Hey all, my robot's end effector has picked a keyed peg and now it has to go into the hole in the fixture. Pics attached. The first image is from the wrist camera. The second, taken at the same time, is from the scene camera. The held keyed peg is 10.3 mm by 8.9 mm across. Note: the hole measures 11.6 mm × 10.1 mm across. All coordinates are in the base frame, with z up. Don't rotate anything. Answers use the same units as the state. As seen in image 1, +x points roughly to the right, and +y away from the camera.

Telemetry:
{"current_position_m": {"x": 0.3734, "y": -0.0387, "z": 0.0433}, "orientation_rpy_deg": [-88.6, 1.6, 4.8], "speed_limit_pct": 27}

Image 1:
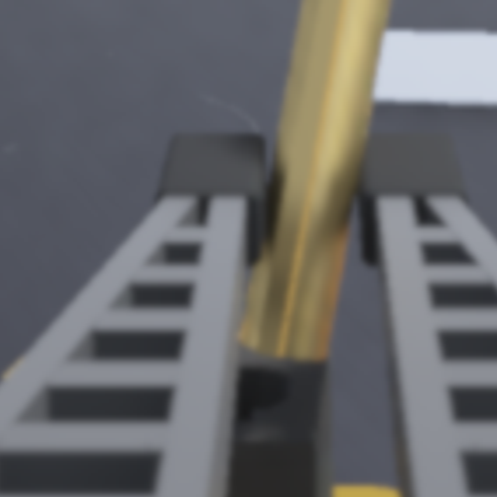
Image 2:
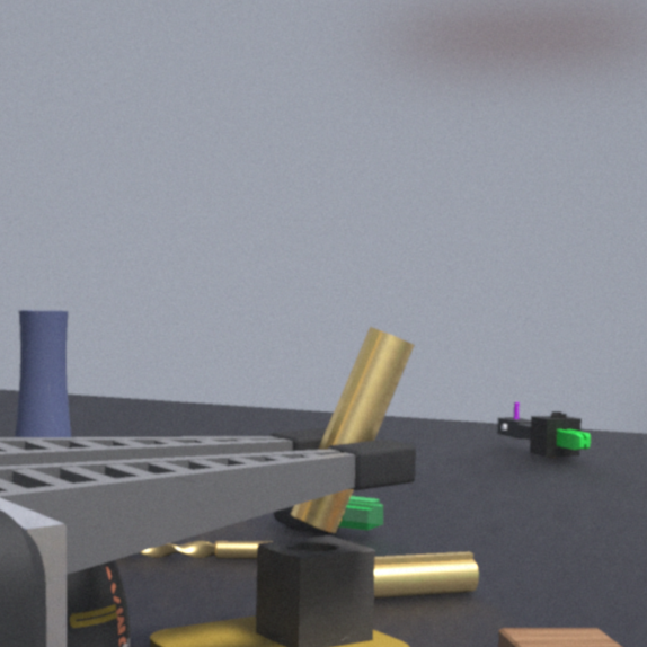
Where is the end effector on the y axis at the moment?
-0.0387 m

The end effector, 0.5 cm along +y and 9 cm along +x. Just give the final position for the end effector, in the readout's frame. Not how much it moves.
{"x": 0.4634, "y": -0.0337, "z": 0.0433}
